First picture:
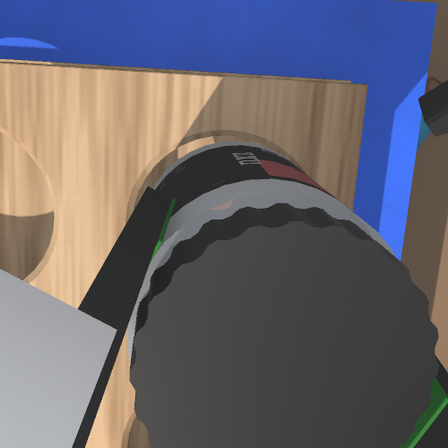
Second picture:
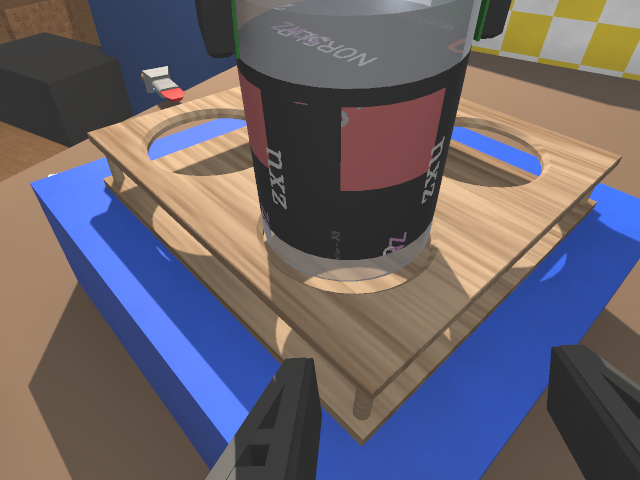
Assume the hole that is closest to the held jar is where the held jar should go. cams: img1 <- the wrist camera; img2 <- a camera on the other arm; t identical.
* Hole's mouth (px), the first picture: (223, 228)
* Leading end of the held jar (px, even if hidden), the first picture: (231, 228)
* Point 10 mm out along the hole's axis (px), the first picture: (223, 237)
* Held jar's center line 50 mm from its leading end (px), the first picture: (255, 290)
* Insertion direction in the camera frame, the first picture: [0.00, -0.25, 0.97]
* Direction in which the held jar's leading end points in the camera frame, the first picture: [-0.09, -0.23, 0.97]
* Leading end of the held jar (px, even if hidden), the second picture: (345, 221)
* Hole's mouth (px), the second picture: (347, 226)
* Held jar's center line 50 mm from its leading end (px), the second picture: (349, 70)
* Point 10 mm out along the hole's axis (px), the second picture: (349, 202)
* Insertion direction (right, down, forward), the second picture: [-0.02, 0.76, 0.65]
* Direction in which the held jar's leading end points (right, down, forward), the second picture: [0.03, 0.70, 0.71]
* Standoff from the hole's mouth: 4.1 mm
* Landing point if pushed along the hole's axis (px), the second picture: (345, 230)
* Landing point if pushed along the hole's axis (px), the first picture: (231, 224)
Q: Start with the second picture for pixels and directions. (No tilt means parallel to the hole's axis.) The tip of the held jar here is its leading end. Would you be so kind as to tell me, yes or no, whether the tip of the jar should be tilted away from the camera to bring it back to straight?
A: No
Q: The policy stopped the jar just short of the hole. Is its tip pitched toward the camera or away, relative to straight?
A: Its tip is pitched away from the camera.
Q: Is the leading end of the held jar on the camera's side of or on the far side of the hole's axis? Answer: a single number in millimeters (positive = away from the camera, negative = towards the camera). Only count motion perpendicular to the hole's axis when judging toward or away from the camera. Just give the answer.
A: -2.5
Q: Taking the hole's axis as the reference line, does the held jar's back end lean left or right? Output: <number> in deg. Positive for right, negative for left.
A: -3
